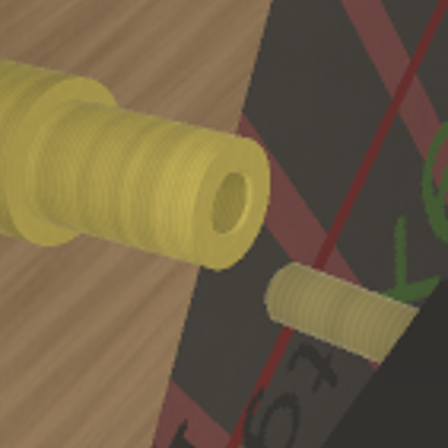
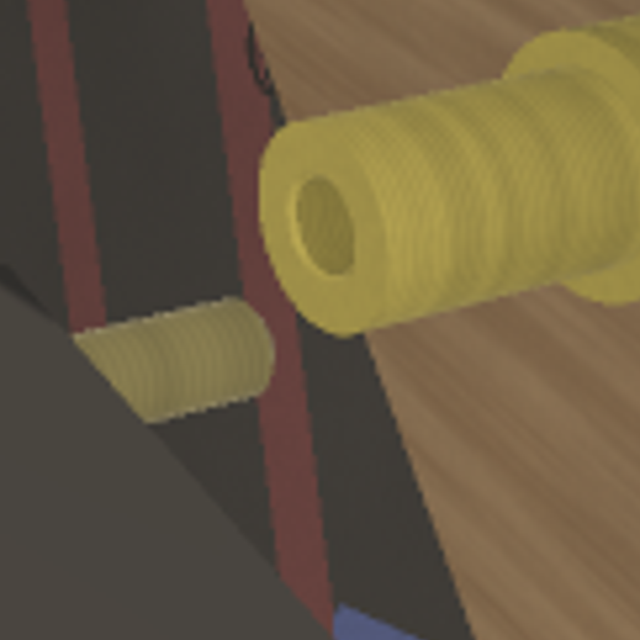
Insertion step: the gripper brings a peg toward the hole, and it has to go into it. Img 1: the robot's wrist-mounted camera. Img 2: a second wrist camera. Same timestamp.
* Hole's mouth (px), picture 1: (232, 203)
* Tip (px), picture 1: (278, 288)
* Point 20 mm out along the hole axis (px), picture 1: (439, 256)
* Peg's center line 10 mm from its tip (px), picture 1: (384, 330)
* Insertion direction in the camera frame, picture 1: [-0.92, -0.18, 0.35]
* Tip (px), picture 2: (252, 344)
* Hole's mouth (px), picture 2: (320, 228)
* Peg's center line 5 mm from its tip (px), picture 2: (169, 364)
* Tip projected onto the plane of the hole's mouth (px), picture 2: (411, 304)
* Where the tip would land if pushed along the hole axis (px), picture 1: (179, 261)

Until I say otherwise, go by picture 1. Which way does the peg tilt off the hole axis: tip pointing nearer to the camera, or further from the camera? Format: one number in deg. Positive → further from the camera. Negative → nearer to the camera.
0.0

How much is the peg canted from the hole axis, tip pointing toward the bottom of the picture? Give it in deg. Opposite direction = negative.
-5.2

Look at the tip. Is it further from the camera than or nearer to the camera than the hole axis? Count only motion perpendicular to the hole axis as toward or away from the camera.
Nearer

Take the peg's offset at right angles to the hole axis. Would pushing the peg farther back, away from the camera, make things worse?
No

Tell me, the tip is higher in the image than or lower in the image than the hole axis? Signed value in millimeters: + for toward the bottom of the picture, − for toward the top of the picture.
5.7

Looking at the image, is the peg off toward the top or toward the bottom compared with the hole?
It's off toward the bottom of the image.

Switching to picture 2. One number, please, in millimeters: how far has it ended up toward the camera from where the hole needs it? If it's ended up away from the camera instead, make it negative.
+6.1 mm

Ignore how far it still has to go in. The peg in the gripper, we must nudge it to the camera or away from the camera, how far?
Away from the camera, 6.1 mm.

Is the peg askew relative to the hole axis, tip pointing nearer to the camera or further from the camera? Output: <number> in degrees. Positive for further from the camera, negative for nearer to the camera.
5.2
